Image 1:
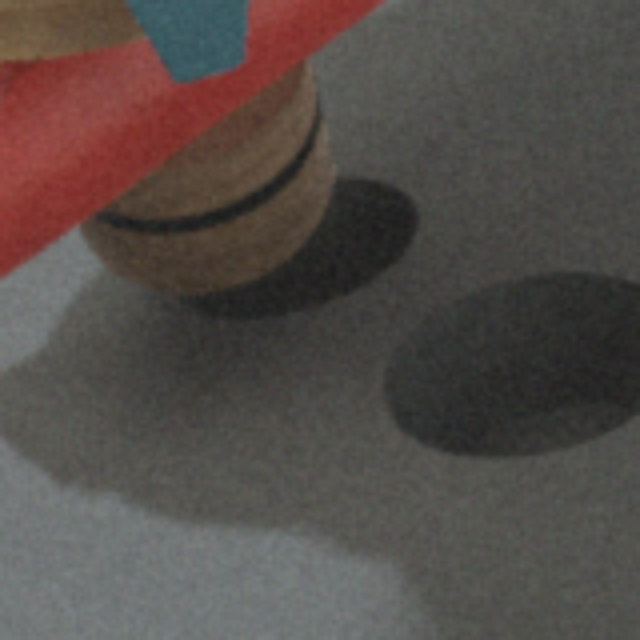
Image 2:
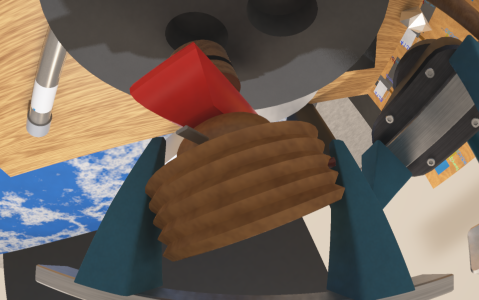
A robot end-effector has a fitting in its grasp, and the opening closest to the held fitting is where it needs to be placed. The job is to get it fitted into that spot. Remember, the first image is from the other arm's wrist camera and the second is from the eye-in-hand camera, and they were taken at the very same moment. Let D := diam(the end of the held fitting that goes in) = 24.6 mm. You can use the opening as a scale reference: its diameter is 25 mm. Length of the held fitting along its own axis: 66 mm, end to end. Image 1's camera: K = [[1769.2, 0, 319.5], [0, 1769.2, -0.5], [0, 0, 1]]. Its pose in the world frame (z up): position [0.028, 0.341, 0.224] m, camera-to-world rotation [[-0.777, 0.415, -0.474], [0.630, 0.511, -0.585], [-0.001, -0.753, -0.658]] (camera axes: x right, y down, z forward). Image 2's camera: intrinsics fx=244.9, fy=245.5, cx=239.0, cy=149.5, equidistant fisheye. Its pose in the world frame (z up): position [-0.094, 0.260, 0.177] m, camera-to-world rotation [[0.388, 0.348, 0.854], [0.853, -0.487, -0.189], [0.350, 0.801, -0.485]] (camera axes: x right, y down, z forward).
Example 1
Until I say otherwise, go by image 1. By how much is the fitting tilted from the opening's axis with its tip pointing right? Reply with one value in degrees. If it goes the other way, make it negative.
-1

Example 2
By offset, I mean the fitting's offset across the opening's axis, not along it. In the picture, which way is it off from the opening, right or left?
left

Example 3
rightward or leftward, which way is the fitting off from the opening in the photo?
leftward

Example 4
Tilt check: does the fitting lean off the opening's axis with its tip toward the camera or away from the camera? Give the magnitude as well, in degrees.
Away, 21°

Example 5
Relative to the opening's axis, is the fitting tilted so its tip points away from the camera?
Yes

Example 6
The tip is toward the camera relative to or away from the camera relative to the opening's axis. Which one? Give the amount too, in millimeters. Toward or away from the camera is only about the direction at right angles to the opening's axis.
Toward, 0.4 mm
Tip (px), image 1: (207, 194)
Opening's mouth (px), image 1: (293, 244)
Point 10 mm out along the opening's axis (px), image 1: (266, 155)
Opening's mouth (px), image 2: (196, 36)
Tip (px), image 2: (196, 62)
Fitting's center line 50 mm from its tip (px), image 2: (239, 183)
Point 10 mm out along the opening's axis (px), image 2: (192, 54)
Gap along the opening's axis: 8.2 mm
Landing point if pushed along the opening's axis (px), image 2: (198, 48)
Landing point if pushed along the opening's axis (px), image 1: (231, 267)

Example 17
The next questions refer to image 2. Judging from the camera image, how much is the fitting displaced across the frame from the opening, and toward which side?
1.8 mm toward the right

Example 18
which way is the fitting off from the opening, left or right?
right
